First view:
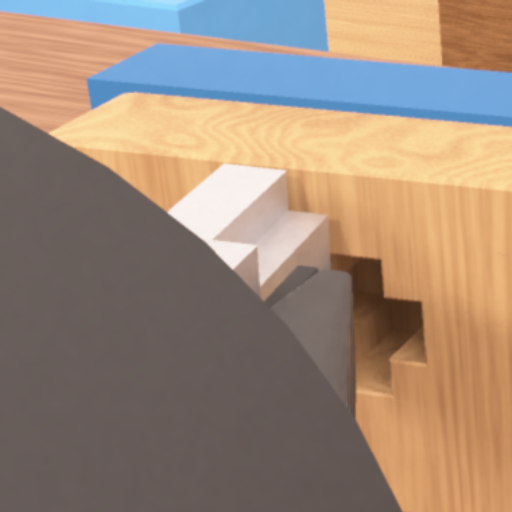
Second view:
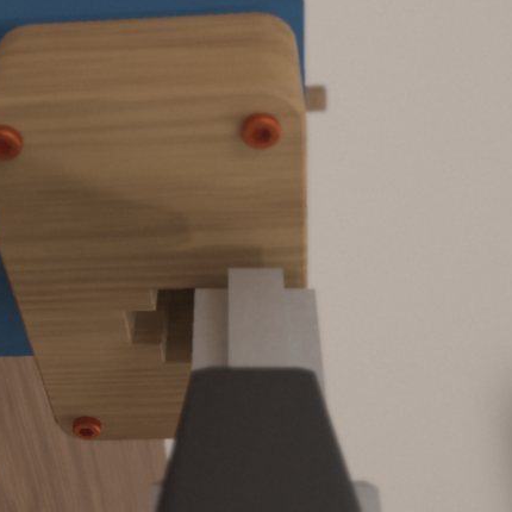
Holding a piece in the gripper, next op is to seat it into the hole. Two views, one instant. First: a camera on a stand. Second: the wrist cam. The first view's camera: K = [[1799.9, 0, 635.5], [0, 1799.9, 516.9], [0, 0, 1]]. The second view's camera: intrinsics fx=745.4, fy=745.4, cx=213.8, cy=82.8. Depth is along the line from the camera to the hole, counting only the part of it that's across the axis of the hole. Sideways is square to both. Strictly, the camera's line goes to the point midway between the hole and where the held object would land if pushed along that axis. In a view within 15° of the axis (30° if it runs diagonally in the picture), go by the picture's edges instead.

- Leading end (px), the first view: [259, 237]
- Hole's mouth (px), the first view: [355, 325]
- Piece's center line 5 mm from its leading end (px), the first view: [242, 254]
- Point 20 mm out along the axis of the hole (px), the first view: [271, 402]
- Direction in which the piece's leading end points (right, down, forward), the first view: [0.19, -0.49, 0.85]
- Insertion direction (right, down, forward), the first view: [0.30, -0.48, 0.82]
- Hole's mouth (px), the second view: [183, 327]
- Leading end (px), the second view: [254, 303]
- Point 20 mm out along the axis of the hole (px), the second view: [174, 461]
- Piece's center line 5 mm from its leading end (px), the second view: [255, 337]
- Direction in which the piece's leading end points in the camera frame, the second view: [0.01, -0.65, 0.76]
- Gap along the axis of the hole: 3.3 mm
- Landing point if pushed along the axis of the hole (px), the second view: [254, 284]
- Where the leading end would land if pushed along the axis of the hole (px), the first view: [274, 226]
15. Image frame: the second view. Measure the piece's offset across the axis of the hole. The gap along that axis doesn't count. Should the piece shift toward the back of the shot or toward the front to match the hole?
Toward the back
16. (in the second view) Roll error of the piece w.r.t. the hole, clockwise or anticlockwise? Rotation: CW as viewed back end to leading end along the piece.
Clockwise
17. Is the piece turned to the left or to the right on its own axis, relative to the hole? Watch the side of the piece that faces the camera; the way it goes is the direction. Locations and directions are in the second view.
Right
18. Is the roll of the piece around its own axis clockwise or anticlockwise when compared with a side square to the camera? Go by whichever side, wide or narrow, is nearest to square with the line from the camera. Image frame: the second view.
Clockwise
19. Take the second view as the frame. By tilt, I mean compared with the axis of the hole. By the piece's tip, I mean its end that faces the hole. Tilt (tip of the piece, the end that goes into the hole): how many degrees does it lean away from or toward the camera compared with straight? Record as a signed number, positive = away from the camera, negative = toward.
-6.8°
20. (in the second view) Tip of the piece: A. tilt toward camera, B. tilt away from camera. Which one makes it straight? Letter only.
B
